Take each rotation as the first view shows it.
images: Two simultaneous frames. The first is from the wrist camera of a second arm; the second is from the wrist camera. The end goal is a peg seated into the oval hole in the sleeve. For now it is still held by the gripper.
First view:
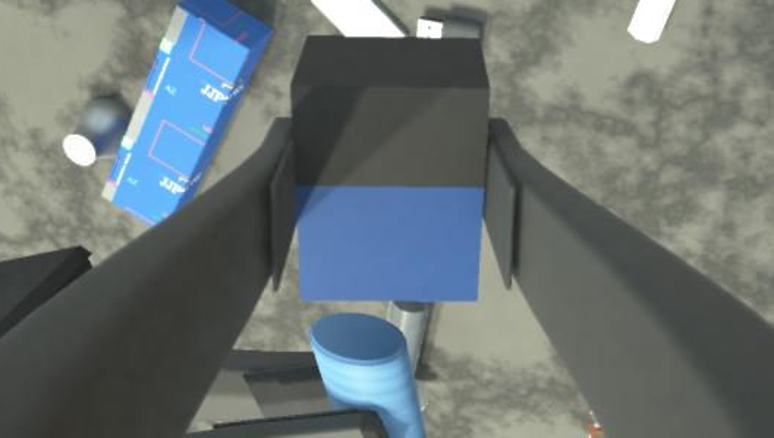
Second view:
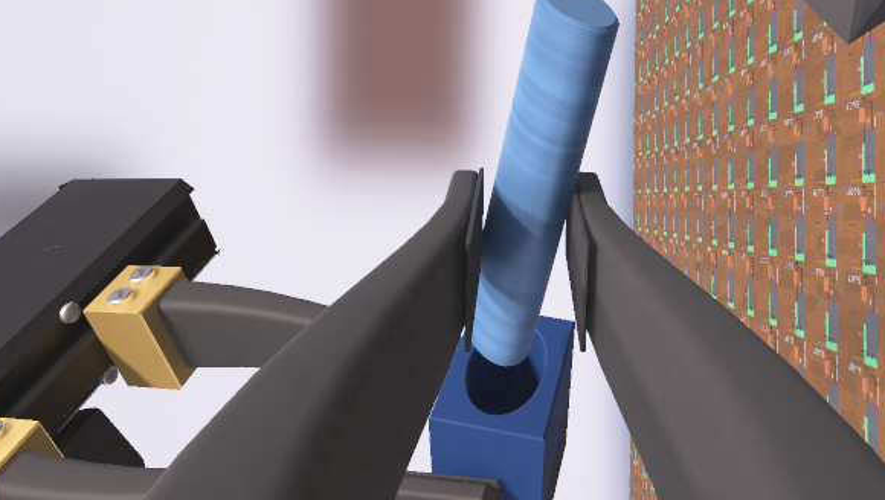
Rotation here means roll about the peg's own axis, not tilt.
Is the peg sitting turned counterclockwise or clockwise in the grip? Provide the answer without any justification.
Clockwise
